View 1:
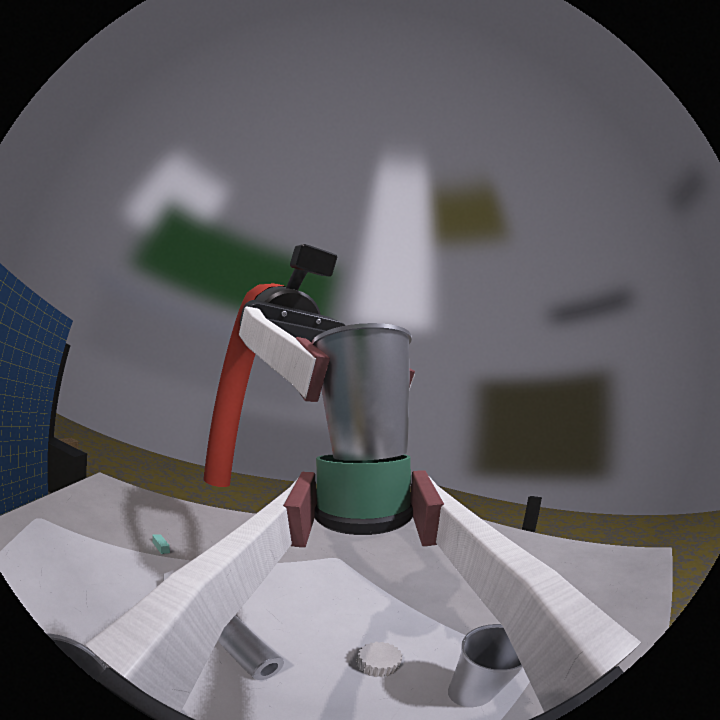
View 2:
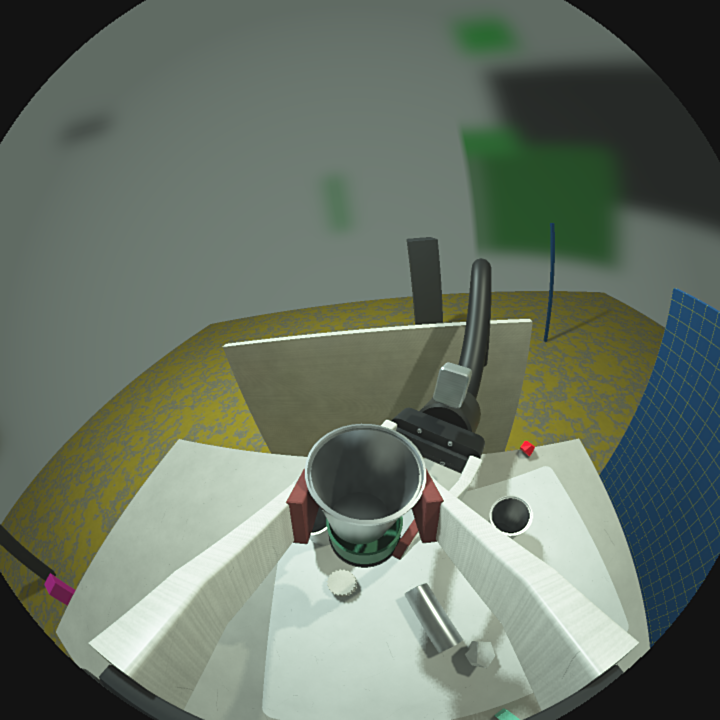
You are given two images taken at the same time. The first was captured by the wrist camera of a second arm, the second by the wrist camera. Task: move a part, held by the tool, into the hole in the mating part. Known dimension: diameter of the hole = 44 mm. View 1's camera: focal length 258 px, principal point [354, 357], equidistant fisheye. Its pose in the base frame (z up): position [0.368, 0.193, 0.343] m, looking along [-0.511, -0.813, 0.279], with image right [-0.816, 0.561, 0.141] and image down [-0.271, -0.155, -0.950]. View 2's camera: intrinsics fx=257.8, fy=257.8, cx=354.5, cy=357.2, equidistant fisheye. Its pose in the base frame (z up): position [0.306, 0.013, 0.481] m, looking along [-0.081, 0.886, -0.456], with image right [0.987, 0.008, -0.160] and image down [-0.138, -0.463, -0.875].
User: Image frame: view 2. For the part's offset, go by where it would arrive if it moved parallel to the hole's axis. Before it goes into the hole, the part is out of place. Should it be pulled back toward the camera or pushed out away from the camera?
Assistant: Pulled back

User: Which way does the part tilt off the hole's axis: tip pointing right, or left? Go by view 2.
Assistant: left

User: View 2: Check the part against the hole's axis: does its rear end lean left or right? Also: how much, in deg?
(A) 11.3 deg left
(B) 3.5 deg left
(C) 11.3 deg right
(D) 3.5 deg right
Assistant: D

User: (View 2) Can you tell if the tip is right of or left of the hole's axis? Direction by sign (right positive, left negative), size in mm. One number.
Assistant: -3

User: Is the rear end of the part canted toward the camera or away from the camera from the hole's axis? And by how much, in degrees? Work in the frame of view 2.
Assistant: 1.2 deg toward
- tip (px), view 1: [370, 454]
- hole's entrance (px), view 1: [363, 457]
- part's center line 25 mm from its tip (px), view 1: [366, 406]
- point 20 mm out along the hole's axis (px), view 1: [363, 418]
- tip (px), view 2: [359, 516]
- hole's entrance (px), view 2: [364, 520]
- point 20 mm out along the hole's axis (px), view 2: [364, 507]
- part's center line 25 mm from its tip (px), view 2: [362, 500]
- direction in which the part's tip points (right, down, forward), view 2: [-0.03, 0.84, 0.55]
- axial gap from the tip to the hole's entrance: 1 mm
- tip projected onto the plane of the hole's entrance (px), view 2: [360, 517]
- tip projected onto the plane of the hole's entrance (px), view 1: [370, 457]

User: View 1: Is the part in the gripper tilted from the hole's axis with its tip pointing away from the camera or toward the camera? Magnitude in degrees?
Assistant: 1.2 deg away

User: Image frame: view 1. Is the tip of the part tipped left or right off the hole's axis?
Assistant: right
